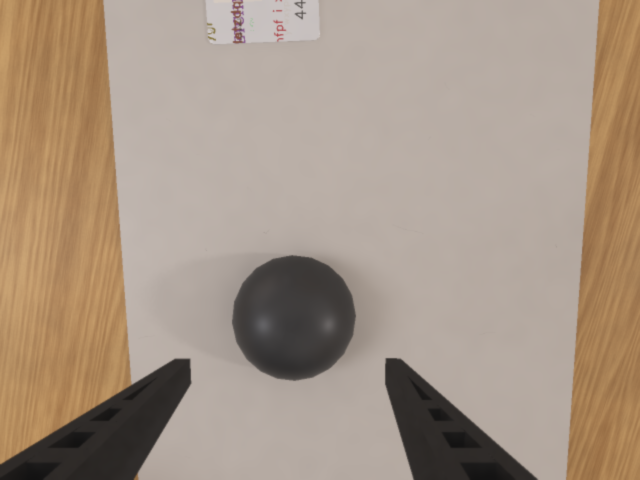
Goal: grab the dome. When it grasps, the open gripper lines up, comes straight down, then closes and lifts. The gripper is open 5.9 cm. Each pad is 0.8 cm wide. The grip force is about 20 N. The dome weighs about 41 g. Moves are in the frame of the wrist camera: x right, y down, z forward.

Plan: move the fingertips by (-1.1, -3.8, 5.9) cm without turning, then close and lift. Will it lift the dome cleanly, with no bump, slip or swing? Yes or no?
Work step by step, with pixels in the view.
Open fingertips: (212, 243) and (338, 243)
Their height above the table: 1.7 cm
Way in: clear.
Between the pads: nothing. They close 0.9 cm to the side of it.
Answer: No

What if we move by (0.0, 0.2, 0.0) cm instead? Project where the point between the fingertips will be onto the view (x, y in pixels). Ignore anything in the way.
(288, 376)

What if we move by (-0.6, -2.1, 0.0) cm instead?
(266, 301)

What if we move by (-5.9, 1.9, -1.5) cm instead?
(57, 464)

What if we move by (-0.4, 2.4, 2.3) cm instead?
(282, 415)

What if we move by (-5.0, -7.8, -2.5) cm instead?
(62, 77)

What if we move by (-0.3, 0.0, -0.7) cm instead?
(276, 380)

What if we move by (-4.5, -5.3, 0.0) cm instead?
(139, 195)

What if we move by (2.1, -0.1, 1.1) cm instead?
(354, 356)
